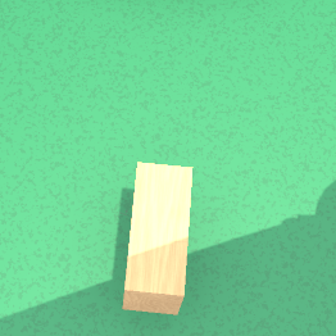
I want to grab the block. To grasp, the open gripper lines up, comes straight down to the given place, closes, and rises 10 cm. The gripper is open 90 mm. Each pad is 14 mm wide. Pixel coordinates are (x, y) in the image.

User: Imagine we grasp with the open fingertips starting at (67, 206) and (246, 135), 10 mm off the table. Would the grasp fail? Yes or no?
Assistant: Yes
